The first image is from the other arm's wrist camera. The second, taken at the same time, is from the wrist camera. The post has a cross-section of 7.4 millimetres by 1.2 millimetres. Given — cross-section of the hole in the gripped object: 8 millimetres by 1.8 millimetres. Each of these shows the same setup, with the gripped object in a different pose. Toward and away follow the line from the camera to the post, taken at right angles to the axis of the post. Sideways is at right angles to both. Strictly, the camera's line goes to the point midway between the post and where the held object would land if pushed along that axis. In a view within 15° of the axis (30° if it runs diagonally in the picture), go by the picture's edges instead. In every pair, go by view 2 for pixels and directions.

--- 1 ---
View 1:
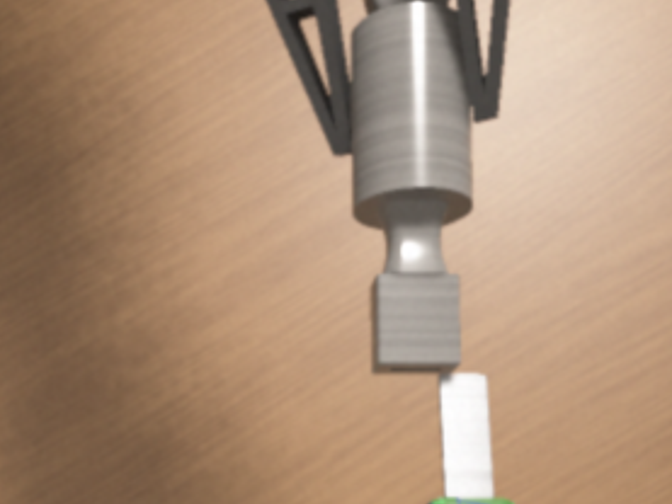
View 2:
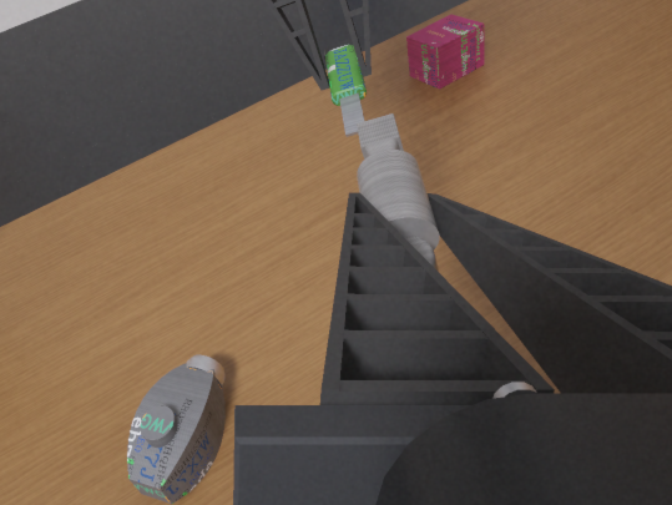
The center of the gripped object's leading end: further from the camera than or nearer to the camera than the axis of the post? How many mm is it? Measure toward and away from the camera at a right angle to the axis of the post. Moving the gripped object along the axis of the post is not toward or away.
Nearer, 2 mm
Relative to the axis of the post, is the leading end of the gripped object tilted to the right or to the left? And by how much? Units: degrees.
0°
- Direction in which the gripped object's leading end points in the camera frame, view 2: [0.05, -0.64, 0.77]
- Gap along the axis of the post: 1 mm

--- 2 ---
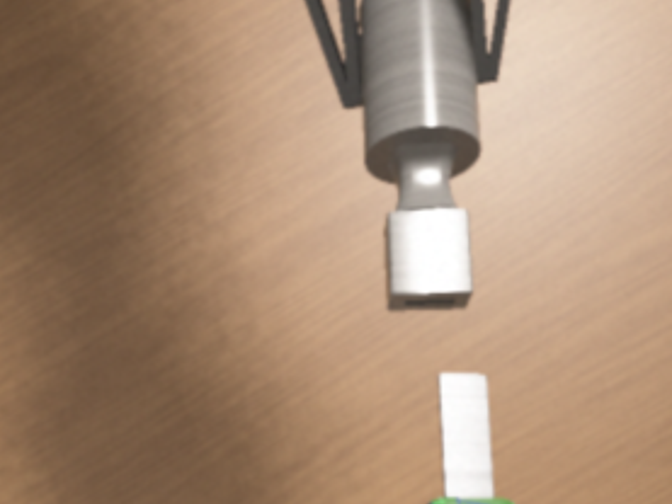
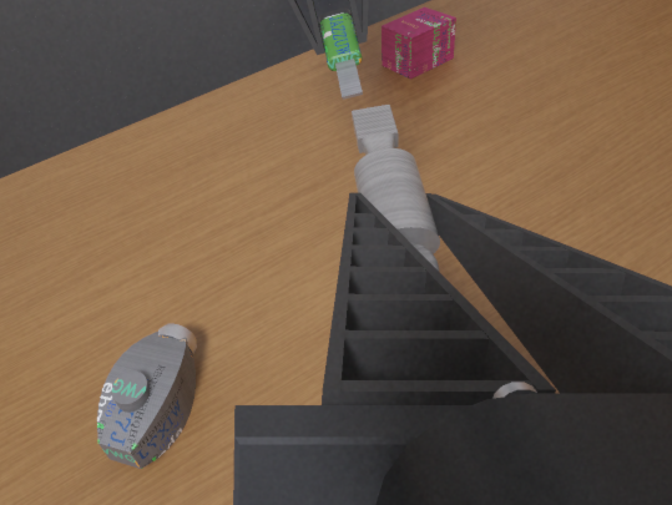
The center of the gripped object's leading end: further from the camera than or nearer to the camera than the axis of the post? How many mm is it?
0 mm
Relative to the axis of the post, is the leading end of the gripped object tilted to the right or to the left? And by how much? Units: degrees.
0°
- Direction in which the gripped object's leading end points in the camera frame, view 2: [-0.01, -0.73, 0.68]
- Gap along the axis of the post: 12 mm

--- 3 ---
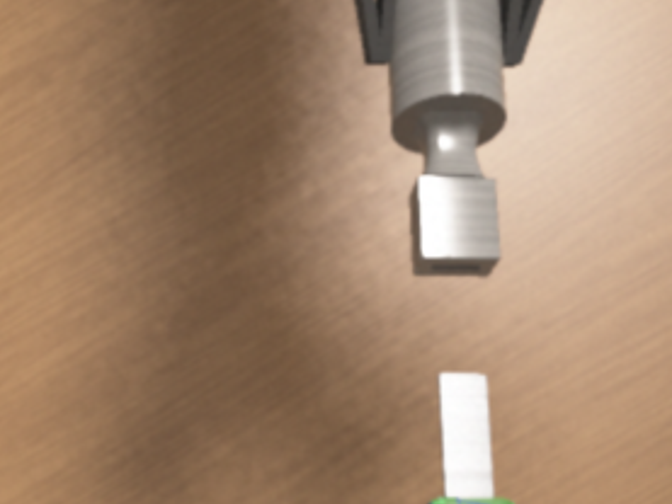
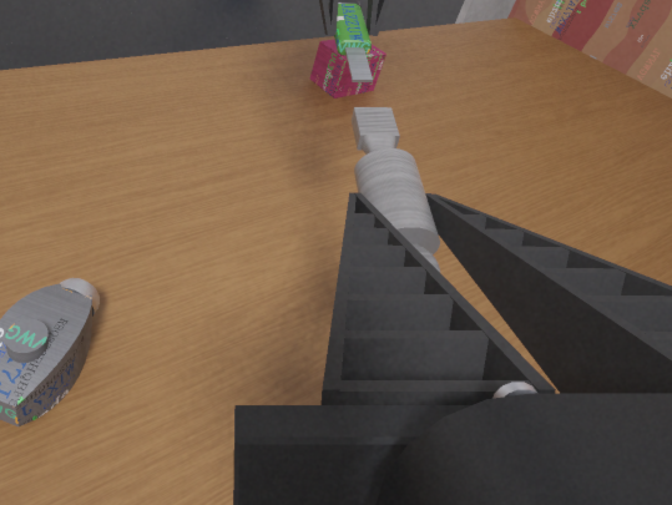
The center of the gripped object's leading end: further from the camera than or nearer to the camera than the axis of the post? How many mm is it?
0 mm
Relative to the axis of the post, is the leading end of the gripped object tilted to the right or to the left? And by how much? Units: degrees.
0°
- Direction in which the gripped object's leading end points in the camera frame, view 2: [-0.01, -0.73, 0.68]
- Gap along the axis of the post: 19 mm

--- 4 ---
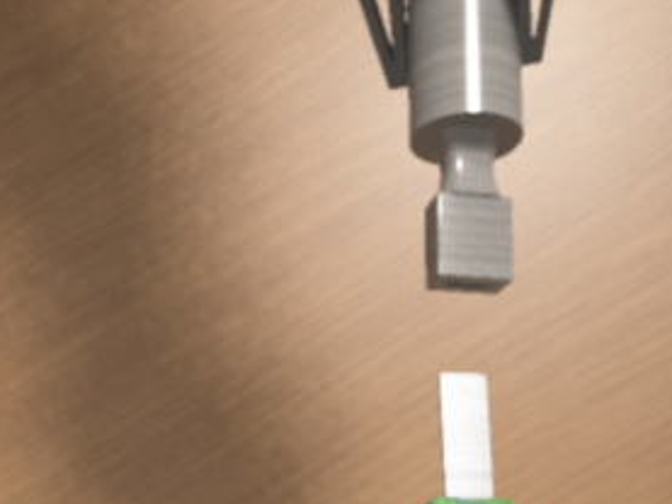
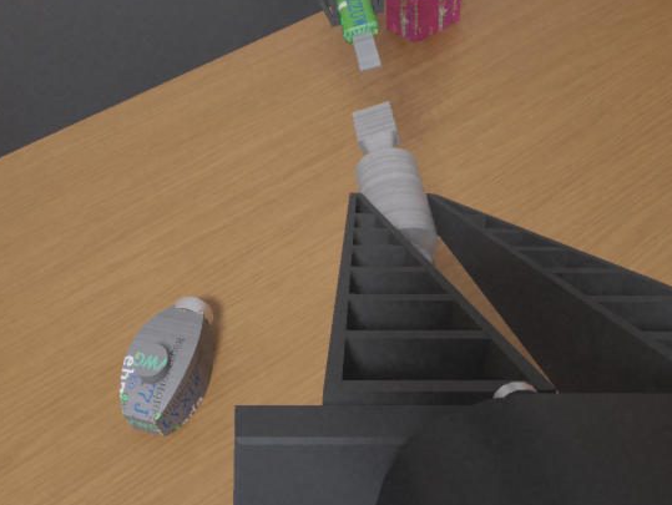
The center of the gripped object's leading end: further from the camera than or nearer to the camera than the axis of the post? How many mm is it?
Further, 4 mm
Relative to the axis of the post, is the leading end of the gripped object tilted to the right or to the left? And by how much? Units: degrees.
Right, 1°
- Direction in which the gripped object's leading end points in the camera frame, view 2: [0.00, -0.74, 0.68]
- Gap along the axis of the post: 18 mm

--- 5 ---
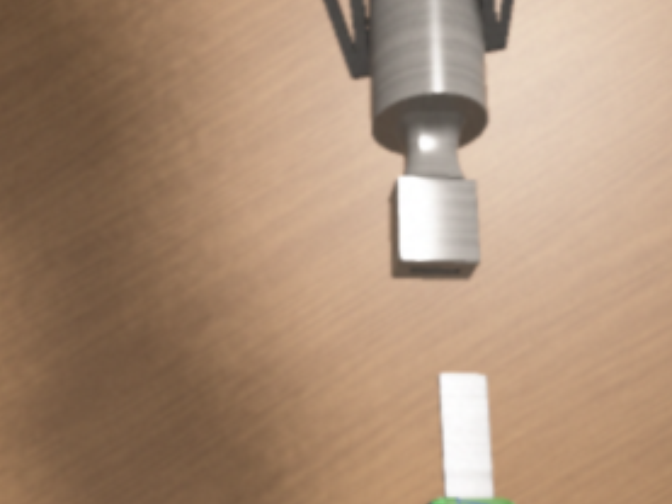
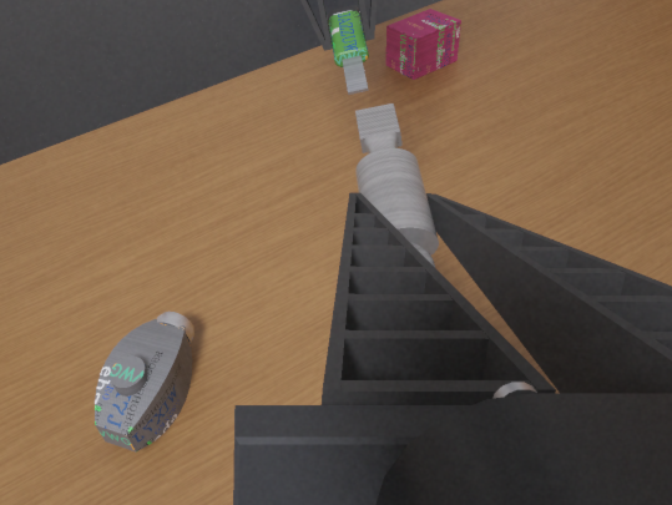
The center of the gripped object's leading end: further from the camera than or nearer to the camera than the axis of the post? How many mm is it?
Nearer, 3 mm
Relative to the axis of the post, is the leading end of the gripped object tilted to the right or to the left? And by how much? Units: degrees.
Right, 1°
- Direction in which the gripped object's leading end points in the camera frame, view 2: [0.02, -0.74, 0.68]
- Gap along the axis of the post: 17 mm

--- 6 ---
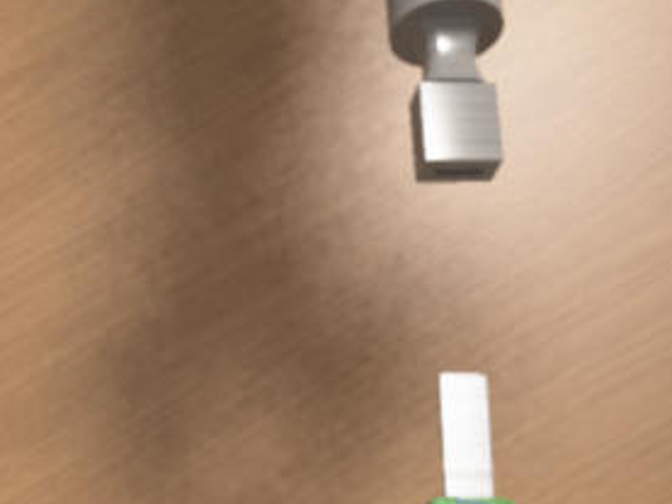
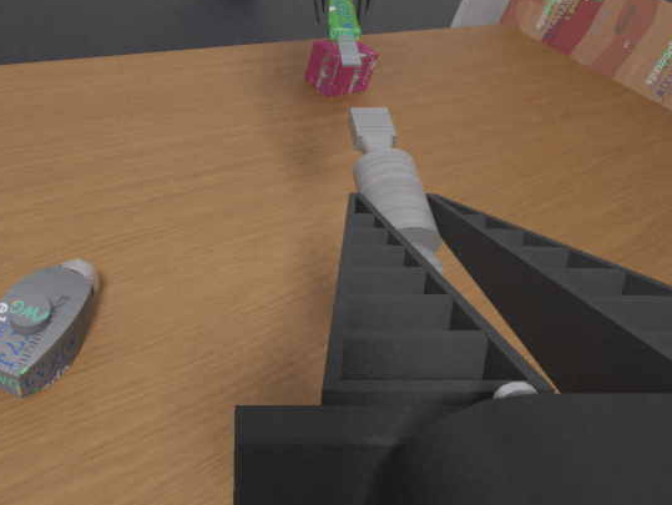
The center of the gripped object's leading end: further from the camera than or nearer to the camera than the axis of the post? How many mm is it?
Nearer, 3 mm
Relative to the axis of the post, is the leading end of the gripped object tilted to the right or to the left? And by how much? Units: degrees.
Left, 1°
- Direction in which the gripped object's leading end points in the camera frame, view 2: [-0.04, -0.73, 0.69]
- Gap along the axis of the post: 34 mm
